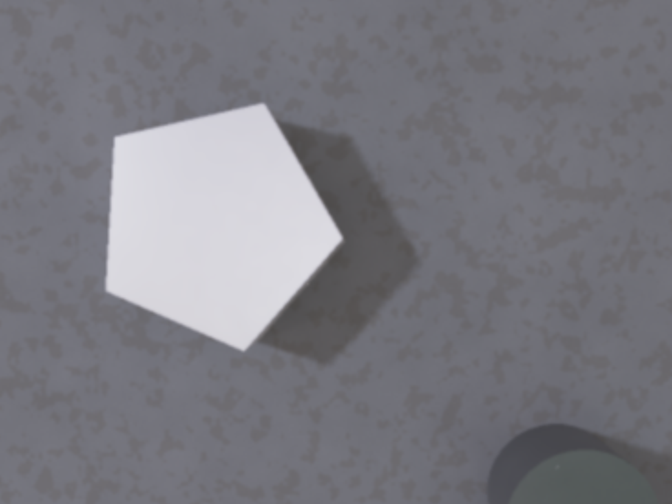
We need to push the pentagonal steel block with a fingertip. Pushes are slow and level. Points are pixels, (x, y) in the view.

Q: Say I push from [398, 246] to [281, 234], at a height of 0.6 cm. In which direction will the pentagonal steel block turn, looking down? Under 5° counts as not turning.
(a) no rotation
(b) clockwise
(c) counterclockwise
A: a
